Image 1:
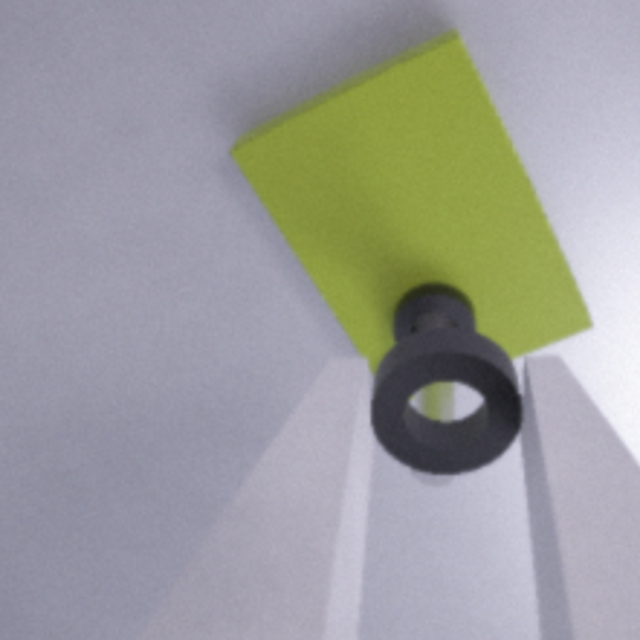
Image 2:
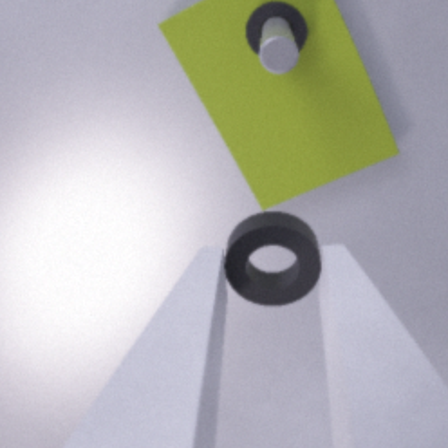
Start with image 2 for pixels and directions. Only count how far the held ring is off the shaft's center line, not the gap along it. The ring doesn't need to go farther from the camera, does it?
No, it doesn't.
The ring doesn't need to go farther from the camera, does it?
No, it doesn't.
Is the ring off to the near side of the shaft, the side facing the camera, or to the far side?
far
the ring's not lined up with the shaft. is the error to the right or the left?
to the left
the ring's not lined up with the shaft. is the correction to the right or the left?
to the right
